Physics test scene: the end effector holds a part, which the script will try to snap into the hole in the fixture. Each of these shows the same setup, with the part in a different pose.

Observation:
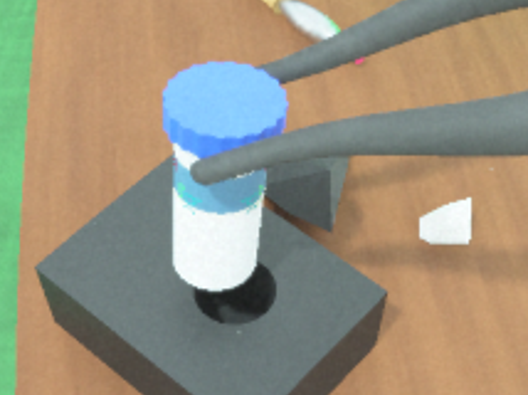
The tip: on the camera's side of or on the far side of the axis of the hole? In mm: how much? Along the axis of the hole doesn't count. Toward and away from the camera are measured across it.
2.2 mm to the far side
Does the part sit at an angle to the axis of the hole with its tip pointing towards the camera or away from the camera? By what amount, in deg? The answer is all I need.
4 deg towards

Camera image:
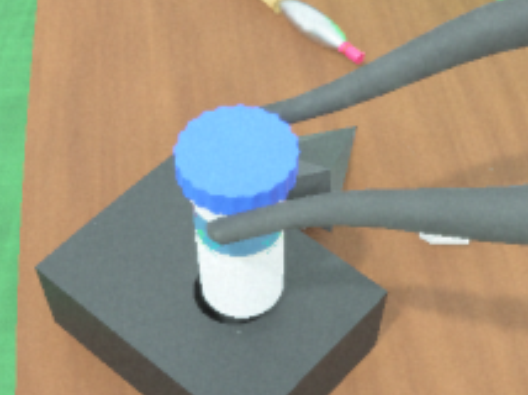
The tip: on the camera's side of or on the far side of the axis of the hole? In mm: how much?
0.6 mm to the camera's side
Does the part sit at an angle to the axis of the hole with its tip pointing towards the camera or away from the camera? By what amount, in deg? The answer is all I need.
2 deg away

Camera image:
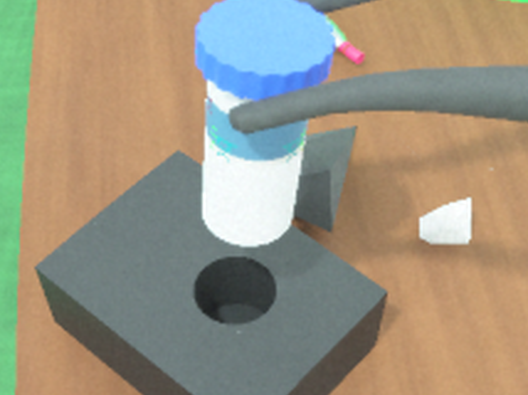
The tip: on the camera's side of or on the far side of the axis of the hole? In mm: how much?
0.3 mm to the camera's side
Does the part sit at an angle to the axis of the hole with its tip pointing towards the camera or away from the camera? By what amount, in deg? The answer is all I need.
2 deg towards

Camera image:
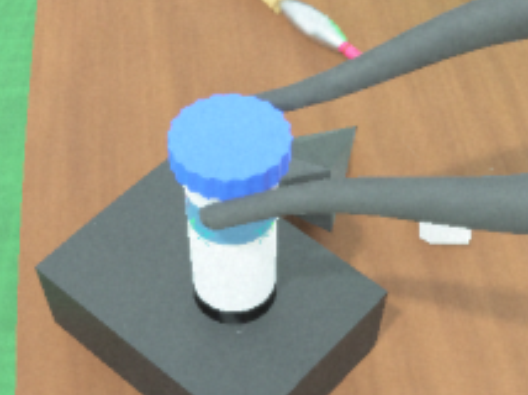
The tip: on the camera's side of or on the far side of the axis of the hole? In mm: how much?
0.0 mm
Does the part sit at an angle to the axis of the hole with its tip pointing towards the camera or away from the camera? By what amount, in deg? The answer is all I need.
0 deg

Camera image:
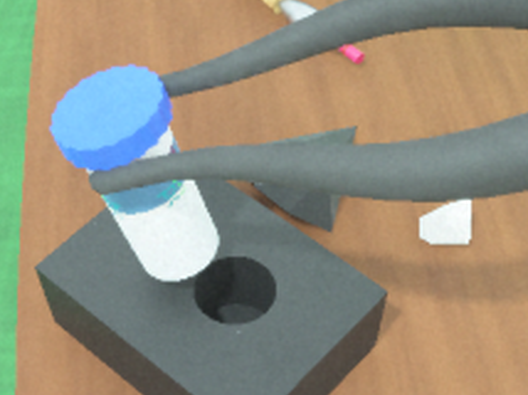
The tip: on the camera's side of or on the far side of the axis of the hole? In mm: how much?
8.2 mm to the far side
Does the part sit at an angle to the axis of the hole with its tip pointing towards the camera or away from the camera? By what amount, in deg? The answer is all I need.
2 deg towards

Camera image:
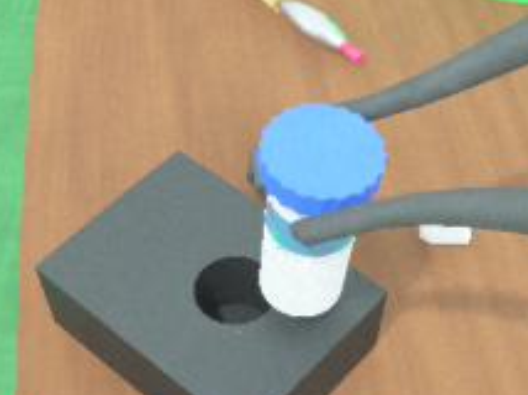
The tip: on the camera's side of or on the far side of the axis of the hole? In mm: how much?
2.0 mm to the camera's side
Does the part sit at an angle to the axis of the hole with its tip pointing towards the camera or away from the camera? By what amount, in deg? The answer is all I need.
4 deg away

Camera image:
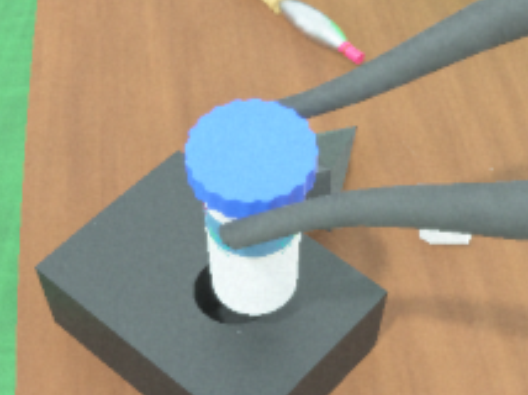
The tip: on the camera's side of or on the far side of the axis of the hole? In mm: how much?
4.9 mm to the camera's side
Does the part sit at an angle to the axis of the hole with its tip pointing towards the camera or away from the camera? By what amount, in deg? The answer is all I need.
6 deg away

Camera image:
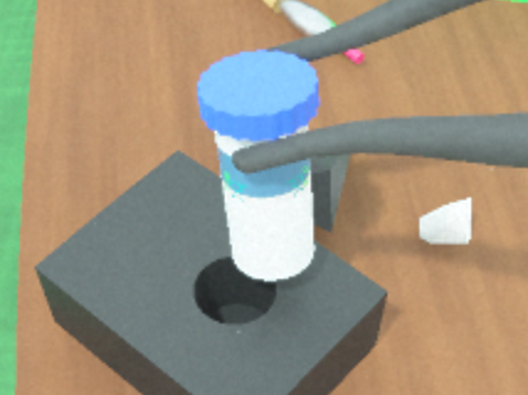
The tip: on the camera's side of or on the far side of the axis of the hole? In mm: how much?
4.9 mm to the far side
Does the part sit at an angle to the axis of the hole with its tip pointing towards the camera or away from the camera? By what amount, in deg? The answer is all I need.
8 deg towards
